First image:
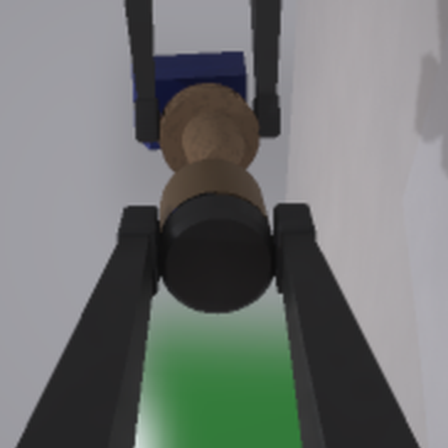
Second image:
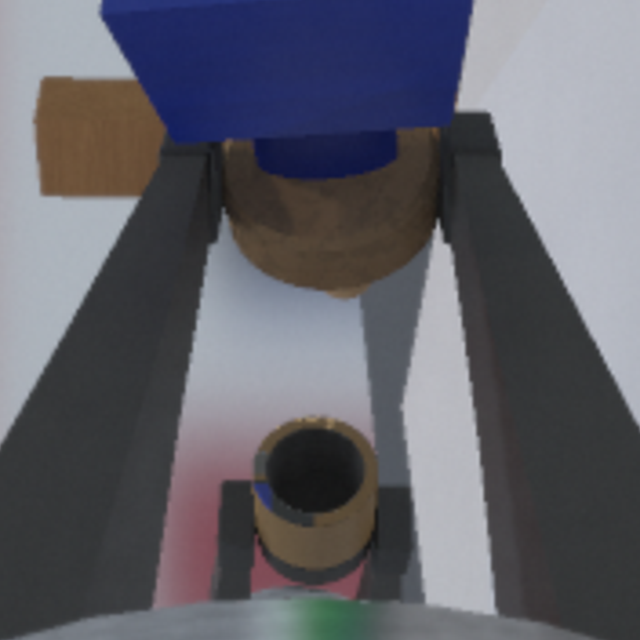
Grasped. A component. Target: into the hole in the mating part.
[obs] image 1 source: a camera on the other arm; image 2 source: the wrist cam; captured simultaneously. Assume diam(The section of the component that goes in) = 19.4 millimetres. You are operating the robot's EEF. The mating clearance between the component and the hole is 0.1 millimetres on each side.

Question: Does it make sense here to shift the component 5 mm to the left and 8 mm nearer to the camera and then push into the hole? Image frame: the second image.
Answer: Not yet. Swing the component's rear end 6° to the right, pivoting on its tip. Then make that move, and guide it straight in.
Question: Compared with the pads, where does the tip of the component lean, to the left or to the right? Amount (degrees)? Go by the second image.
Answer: Right, 6°
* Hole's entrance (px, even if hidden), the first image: (211, 206)
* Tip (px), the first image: (220, 160)
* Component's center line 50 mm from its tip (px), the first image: (198, 113)
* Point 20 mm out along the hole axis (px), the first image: (208, 177)
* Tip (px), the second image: (346, 278)
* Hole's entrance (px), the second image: (315, 469)
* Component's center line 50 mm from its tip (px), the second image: (313, 70)
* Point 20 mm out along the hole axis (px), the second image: (315, 421)
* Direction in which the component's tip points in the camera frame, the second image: [0.14, 0.66, 0.74]
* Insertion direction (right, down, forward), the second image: [0.04, 0.67, 0.74]
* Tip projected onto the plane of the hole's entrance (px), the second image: (340, 435)
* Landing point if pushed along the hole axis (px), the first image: (232, 234)
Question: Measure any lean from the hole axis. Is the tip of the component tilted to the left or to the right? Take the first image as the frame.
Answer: The tip is tilted to the right.
